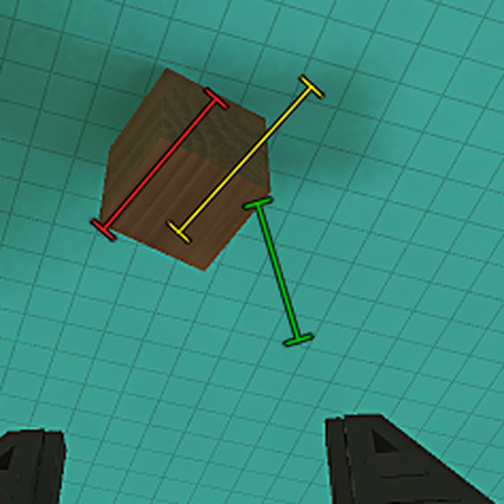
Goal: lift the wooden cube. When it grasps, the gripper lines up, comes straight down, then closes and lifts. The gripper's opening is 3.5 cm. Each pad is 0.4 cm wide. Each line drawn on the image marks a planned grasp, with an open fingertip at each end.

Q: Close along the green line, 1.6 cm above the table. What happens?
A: A finger hits the wooden cube on the way in.
